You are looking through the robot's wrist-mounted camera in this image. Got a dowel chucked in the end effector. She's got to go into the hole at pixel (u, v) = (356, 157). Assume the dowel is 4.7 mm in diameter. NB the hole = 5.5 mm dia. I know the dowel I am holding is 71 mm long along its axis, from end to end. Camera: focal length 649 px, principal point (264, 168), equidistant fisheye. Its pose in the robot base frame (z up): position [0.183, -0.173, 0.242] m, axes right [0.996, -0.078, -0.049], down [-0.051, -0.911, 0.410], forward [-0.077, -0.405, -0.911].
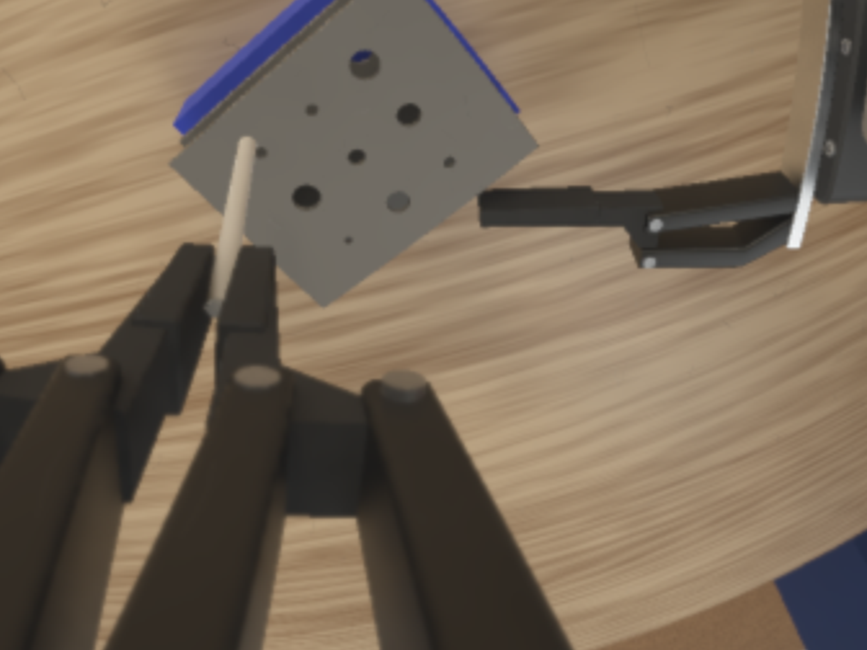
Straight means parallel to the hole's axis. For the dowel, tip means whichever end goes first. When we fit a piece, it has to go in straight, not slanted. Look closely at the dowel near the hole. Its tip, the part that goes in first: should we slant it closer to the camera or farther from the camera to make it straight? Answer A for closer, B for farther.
B

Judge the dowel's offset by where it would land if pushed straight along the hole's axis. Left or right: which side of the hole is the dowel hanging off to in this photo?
left

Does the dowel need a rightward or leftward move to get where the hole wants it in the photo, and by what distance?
Rightward, 31.1 mm

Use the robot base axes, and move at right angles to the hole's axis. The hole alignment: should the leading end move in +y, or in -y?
-y

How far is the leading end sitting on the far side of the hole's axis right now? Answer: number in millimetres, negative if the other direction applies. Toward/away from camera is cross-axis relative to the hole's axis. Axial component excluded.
-12.5

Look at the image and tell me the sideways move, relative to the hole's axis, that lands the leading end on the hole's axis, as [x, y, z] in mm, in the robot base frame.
[30.7, -13.5, 0.0]

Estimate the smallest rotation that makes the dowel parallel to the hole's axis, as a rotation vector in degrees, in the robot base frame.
[-2, 0, 0]

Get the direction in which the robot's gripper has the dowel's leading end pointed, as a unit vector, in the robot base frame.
[0.00, 0.03, -1.00]

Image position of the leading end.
(247, 144)

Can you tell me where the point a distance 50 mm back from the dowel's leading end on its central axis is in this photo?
(230, 244)

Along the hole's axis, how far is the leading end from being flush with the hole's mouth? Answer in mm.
18.2 mm

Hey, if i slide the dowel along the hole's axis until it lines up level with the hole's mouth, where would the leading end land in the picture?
(252, 121)
